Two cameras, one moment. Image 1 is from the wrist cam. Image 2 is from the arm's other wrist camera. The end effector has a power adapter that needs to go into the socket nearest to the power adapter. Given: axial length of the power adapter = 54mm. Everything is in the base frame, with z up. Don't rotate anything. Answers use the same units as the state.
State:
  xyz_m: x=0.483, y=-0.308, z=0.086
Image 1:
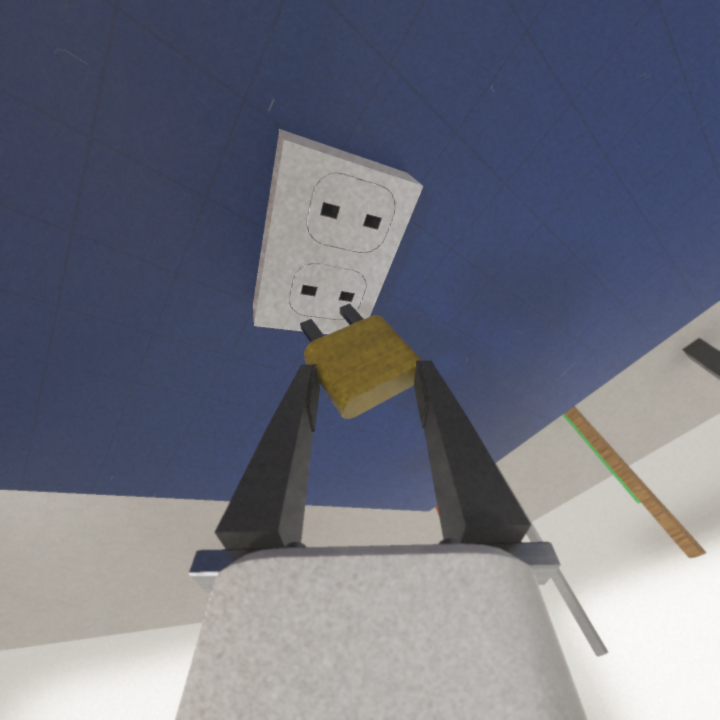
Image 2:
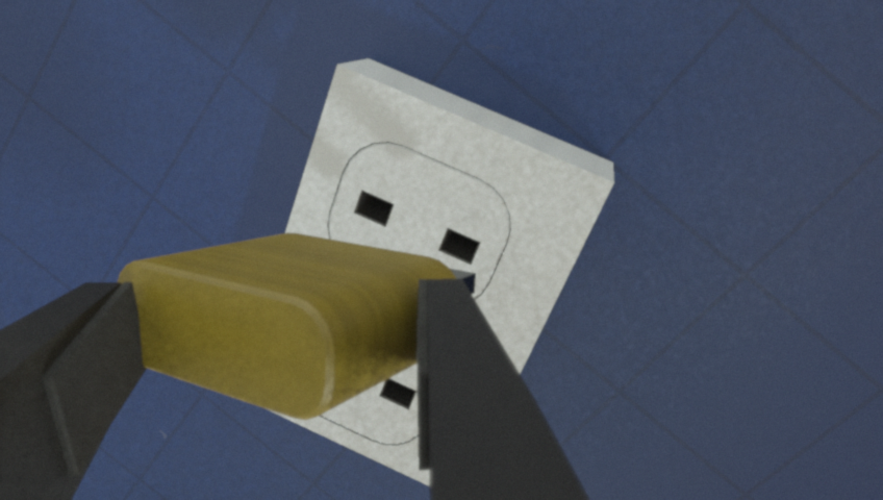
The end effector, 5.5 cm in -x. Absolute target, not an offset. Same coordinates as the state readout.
x=0.428, y=-0.308, z=0.086
